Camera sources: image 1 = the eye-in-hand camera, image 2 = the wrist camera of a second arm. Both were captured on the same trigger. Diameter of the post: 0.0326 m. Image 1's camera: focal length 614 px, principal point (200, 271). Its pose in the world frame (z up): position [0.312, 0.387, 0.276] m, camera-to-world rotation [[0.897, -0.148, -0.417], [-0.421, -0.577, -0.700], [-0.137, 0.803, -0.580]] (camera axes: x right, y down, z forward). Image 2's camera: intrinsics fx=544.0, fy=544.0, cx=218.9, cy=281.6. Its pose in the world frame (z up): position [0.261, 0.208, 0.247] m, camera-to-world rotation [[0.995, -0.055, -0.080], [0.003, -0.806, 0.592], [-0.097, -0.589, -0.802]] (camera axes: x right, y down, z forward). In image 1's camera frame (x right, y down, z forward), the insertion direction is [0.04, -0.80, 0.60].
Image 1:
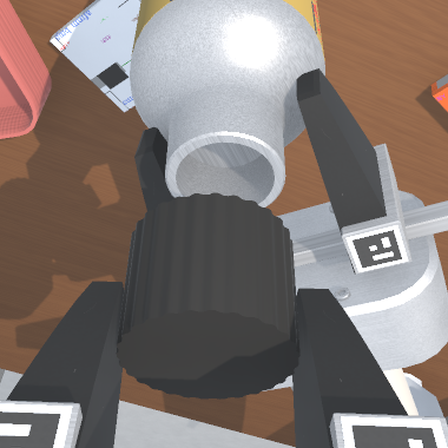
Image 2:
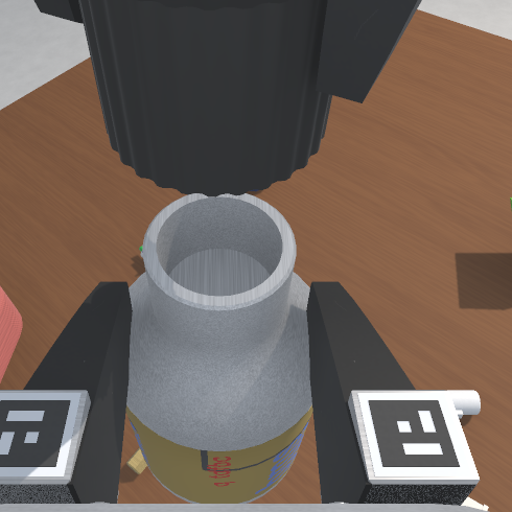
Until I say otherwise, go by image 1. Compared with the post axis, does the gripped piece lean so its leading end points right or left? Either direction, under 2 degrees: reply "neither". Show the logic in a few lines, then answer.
Leading end at (211, 249)
20 mm back along its center line: (208, 320)
If it were straight, that would be at (208, 320)
The difference has a component of 0.0 px left
At about 4.6 px/mm, that's 0.0 / 4.6 = 0.0 mm
Its rear end leans asin(0.0 / 20) = 0° that way
So: neither

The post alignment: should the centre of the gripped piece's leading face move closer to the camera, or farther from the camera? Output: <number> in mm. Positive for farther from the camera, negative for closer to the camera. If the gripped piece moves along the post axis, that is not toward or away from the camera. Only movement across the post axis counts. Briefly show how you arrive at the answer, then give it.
Image 1: leading end at (211, 249), post at (225, 180)
Image 2: leading end at (215, 117), post at (219, 243)
Let g be the gap along the axis, d the offset away from image 1's camera, and s the offset to the right in image 1
s ≈ -3.0 mm
In image 1 it looks 16.2 mm out along the axis: 0.71 g + 0.71 d + 0.01 s = 16.2
In image 2 it looks 22.1 mm out along the axis: 0.63 g - 0.71 d - 0.33 s = 22.1
Solving: g = 27.9 mm, d = -5.0 mm
So: 5.0
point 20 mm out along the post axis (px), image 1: (223, 236)
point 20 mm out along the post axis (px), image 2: (219, 174)
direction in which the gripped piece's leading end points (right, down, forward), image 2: [0.00, 0.57, 0.82]
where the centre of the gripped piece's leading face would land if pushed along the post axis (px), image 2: (216, 222)
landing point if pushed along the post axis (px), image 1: (214, 166)

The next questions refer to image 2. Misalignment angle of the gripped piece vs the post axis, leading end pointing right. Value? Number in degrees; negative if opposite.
0
